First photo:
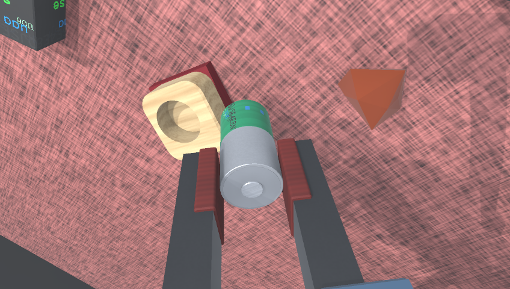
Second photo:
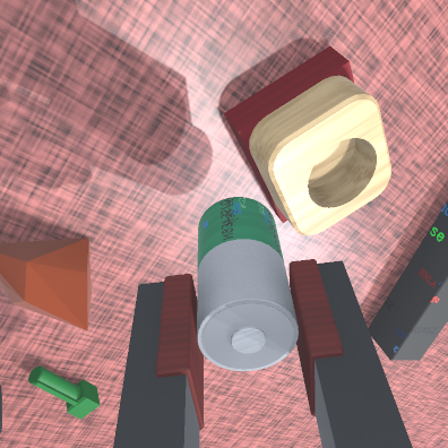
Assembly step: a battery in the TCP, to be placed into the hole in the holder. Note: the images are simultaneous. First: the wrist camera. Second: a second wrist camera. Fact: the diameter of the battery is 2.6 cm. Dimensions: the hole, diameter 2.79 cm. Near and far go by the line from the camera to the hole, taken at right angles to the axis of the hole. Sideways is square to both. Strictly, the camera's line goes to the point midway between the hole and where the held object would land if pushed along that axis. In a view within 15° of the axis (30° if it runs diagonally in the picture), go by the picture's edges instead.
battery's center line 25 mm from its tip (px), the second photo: [241, 277]
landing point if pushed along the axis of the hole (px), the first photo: [247, 117]
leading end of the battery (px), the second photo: [237, 230]
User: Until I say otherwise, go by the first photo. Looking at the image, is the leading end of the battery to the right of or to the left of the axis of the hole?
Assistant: right
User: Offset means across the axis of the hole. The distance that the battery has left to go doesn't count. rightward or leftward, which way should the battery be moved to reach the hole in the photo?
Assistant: leftward
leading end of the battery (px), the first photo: [244, 120]
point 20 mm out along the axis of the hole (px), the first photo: [161, 139]
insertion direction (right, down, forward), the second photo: [-0.40, -0.63, 0.66]
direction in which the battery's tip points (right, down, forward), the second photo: [-0.08, -0.61, 0.79]
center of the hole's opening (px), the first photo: [178, 122]
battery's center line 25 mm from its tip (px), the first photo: [248, 149]
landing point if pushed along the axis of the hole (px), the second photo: [232, 223]
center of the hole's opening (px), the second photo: [342, 174]
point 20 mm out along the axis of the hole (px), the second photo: [374, 205]
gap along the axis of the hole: 4.3 mm
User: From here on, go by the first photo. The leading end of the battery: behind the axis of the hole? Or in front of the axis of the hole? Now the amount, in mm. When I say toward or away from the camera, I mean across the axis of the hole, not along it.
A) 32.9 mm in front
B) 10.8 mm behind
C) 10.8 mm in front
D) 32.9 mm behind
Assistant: A
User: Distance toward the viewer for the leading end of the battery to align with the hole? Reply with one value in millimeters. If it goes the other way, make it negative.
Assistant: -32.9
